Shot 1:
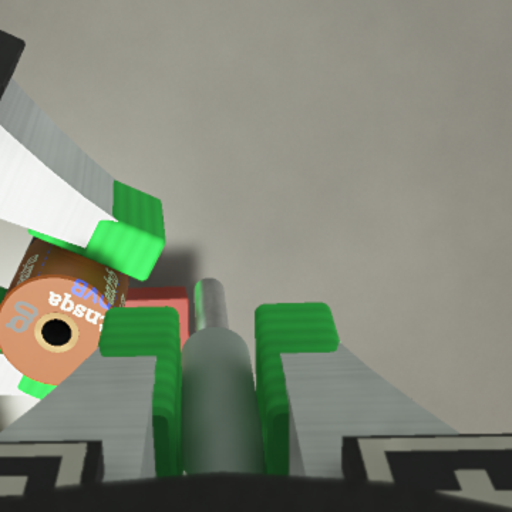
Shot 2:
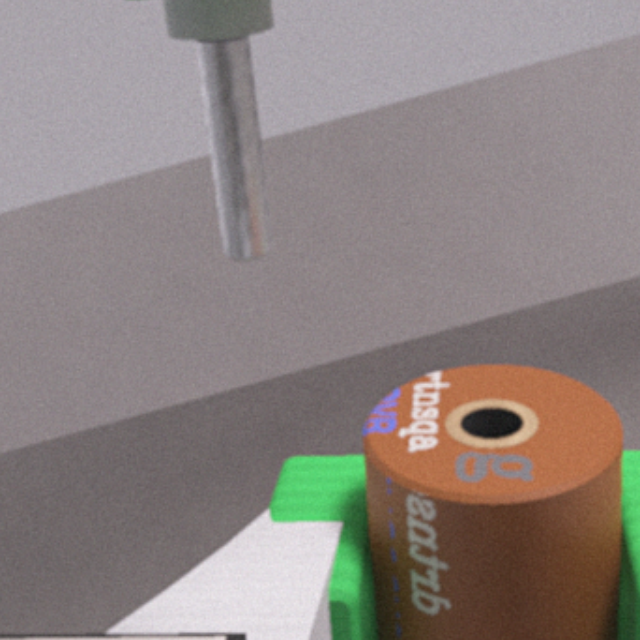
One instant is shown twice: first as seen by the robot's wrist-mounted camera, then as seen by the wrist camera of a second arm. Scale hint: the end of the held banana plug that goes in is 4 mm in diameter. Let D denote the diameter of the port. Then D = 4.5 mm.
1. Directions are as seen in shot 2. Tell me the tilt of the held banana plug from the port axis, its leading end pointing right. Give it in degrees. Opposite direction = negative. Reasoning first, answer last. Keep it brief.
Leading end at (249, 255)
10 mm back along its center line: (234, 134)
If it were straight, that would be at (236, 135)
The difference has a component of 2.0 px left
At about 13.17 px/mm, that's 2.0 / 13.17 = 0.2 mm
Its tail end leans asin(0.2 / 10) = 1° that way, so its leading end points right
Final answer: 1

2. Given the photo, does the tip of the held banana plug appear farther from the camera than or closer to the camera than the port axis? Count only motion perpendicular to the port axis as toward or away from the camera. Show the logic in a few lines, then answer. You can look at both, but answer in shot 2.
Shot 2: leading end at (249, 255), port at (491, 423)
Shot 1: leading end at (208, 289), port at (56, 332)
Let g be the gap along the axis, d the offset away from shot 2's camera, and s the offset to the right in shot 2
s ≈ -17.0 mm
In shot 2 it looks 13.6 mm out along the axis: 0.86 g + 0.51 d + 0.06 s = 13.6
In shot 1 it looks 17.4 mm across the axis (right is positive): 1.0 d - 0.01 s = 17.4
Solving: g = 6.8 mm, d = 17.2 mm
Final answer: farther

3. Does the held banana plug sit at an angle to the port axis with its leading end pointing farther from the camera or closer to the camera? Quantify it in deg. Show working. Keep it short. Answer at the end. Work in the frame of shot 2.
Leading end at (249, 255)
10 mm back along its center line: (234, 134)
If it were straight, that would be at (236, 135)
The difference has a component of 1.0 px farther from the camera
At about 3.85 px/mm, that's 1.0 / 3.85 = 0.3 mm
Its tail end leans asin(0.3 / 10) = 2° that way, so its leading end points closer to the camera
Final answer: closer, 2 degrees

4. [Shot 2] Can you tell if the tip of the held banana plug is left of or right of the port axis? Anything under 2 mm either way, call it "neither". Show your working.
Leading end at (249, 255), port at (491, 423)
Gap along the axis ≈ 6.9 mm
Pushed straight in, it lands at (258, 332)
Its miss has a component of 224.6 px left
Scale that way ≈ 13.23 px/mm
Offset = 224.6 / 13.23 = 17.0 mm
Final answer: left
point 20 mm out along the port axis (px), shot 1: (31, 410)
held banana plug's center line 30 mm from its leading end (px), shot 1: (220, 418)
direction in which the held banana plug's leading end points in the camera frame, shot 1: [0.02, -0.30, 0.95]
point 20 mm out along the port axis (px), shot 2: (484, 147)
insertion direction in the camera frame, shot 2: [0.04, 0.92, 0.39]
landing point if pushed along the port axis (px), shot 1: (208, 268)

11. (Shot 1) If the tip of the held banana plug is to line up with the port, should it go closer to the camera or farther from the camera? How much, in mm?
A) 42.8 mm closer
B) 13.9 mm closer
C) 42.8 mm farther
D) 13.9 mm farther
D
